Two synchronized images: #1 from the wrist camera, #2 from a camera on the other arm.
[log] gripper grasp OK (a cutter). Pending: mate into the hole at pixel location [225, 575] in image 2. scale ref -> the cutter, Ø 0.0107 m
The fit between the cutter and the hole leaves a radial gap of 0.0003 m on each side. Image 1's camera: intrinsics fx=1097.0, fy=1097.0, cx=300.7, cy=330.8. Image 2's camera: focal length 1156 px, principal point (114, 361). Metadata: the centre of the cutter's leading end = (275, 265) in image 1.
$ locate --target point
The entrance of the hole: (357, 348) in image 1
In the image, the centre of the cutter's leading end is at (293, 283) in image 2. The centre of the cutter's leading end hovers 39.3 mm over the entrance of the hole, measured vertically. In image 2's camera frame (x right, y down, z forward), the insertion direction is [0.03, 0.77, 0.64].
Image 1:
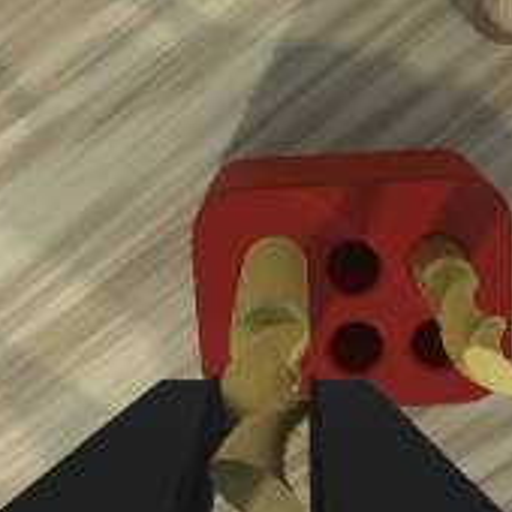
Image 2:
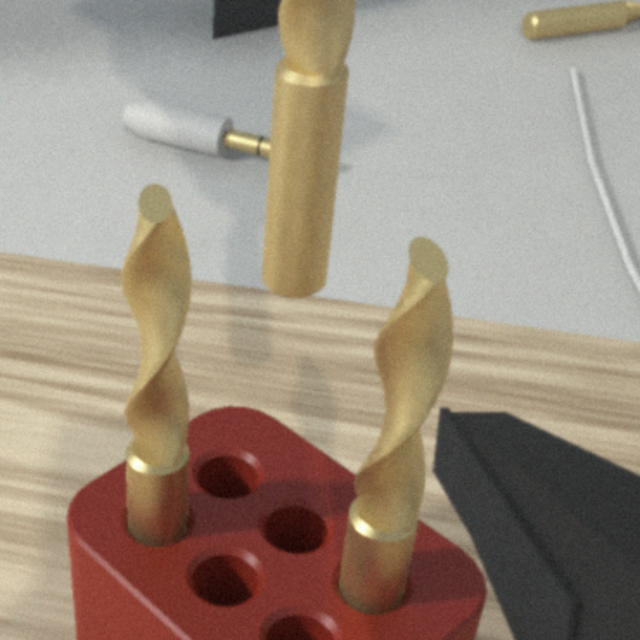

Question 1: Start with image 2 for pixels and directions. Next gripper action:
Move the cutter 8 mm to the left and 31 mm nearer to the camera. Then push it straight in.
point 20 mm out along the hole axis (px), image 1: (362, 380)
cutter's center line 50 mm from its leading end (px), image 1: (267, 362)
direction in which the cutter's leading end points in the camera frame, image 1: [0.00, -0.30, 0.96]
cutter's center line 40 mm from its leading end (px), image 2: (312, 59)
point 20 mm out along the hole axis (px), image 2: (229, 494)
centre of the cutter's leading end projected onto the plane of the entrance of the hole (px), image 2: (279, 452)
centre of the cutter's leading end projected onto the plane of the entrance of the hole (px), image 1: (278, 219)
